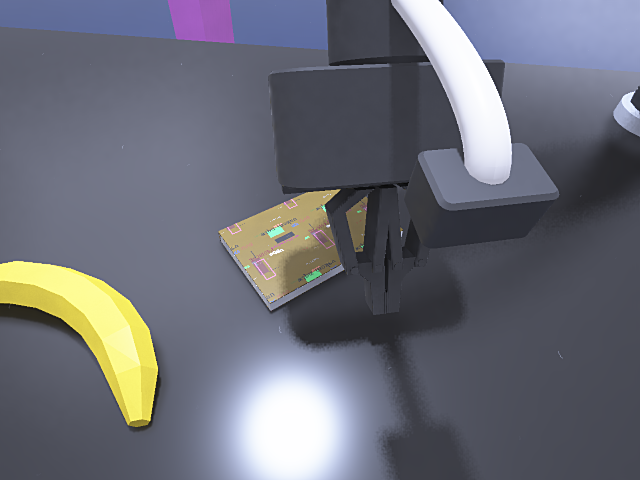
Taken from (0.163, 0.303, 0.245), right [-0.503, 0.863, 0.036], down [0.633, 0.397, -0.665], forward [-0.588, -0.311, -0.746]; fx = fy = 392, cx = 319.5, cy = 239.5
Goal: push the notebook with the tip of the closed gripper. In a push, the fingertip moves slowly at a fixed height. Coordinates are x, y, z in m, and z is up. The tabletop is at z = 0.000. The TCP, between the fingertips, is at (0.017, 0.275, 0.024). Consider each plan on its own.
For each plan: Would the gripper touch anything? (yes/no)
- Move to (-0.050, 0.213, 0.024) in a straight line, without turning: no
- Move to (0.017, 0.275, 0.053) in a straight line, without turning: no
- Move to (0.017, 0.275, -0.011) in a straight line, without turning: yes
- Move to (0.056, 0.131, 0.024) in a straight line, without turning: no
